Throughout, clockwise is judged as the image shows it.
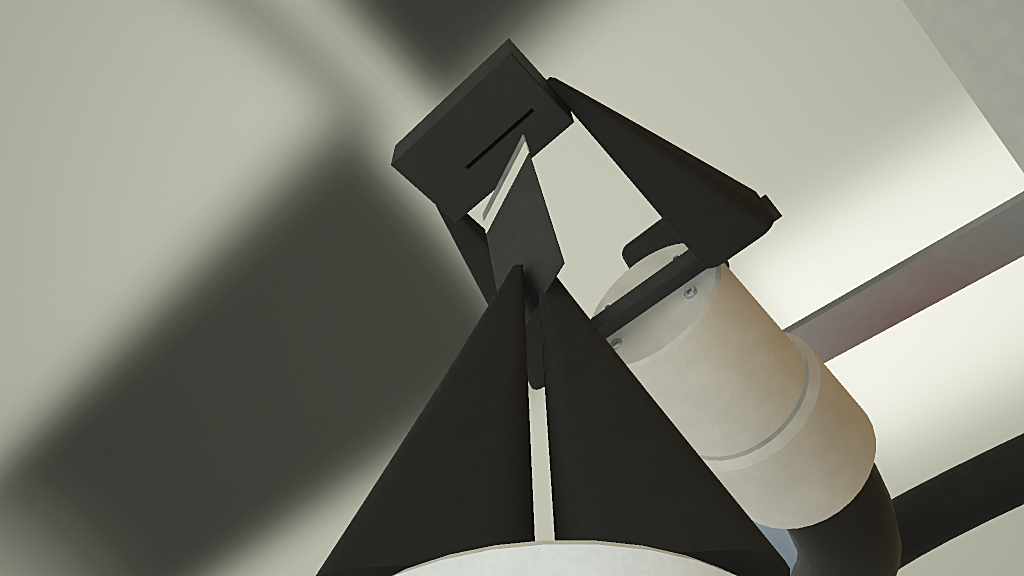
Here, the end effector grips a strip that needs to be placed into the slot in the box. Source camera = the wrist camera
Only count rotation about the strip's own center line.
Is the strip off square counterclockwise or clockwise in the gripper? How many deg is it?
29° clockwise
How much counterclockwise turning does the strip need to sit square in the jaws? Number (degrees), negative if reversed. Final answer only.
29
